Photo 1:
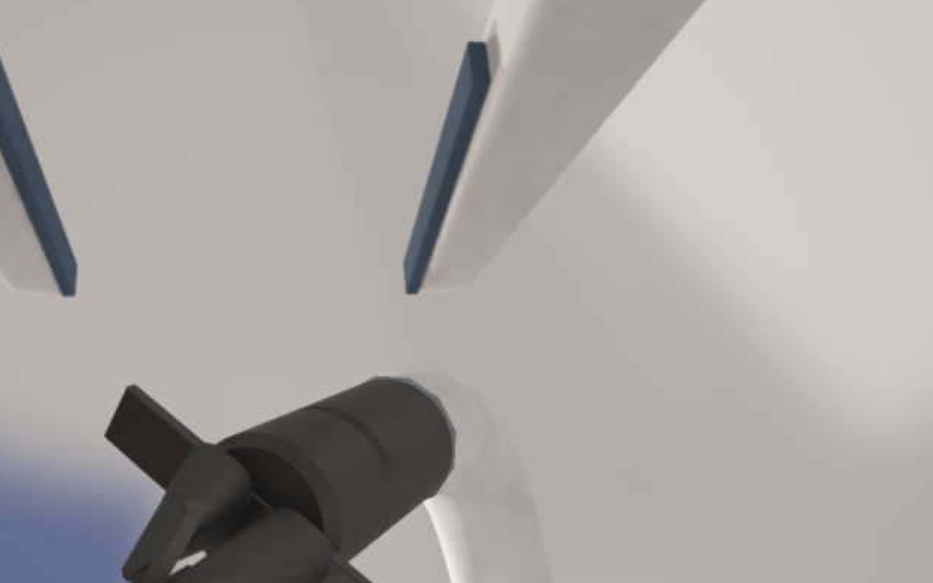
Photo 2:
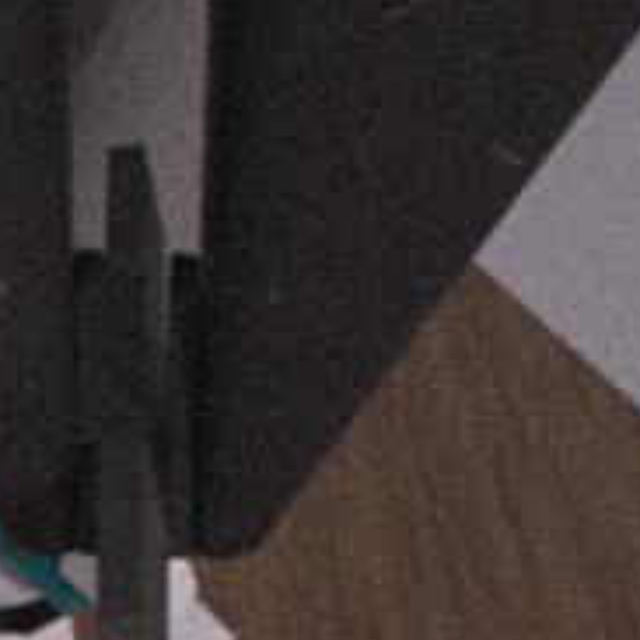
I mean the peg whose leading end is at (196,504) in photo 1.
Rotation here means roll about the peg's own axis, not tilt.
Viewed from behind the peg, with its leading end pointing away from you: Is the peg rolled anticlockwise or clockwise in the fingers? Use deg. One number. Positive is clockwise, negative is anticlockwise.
-13
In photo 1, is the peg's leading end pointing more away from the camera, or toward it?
toward
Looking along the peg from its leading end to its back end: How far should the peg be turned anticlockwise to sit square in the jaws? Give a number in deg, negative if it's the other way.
13
